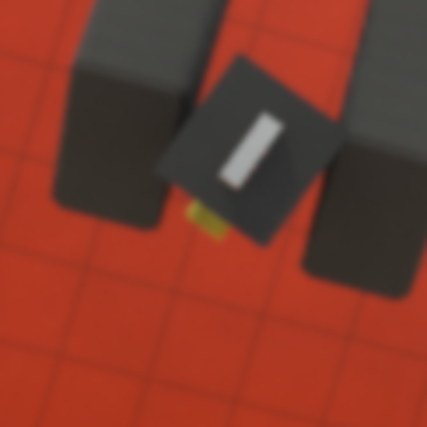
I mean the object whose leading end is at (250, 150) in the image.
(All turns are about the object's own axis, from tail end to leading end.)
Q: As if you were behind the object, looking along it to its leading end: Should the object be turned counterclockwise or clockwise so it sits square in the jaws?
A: Clockwise
